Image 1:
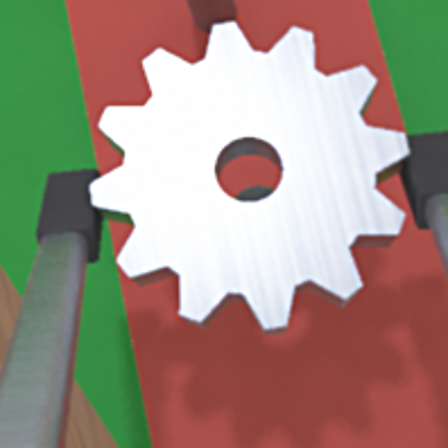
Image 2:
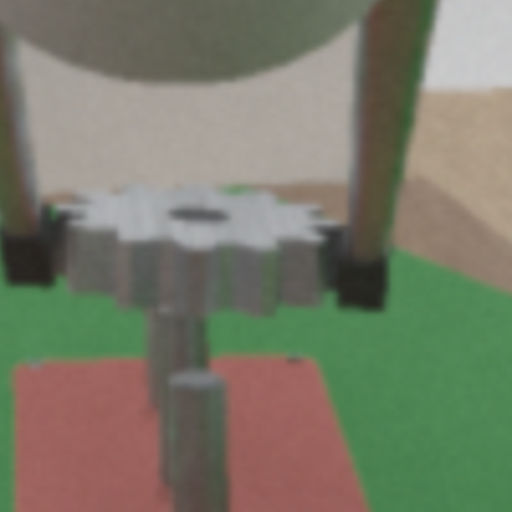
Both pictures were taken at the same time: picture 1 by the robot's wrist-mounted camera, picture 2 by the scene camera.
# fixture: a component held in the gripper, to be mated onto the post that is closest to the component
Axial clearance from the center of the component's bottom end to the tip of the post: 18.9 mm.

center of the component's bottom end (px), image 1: (250, 186)
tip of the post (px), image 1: (257, 211)
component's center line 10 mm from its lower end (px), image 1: (249, 173)
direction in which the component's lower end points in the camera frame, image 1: [0.08, 0.27, 0.96]
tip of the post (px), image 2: (197, 377)
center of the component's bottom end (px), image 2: (196, 282)
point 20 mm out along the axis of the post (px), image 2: (194, 277)
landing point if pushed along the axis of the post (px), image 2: (198, 376)
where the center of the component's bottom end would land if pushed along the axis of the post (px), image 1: (258, 208)
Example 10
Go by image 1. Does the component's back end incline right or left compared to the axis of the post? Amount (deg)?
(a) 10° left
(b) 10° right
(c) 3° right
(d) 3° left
c
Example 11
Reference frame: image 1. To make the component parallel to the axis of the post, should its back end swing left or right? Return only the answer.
left
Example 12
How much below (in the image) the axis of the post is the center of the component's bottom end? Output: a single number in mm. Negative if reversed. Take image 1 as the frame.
-0.7
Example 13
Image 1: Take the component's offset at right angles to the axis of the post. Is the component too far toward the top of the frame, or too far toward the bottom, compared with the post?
Too far toward the top
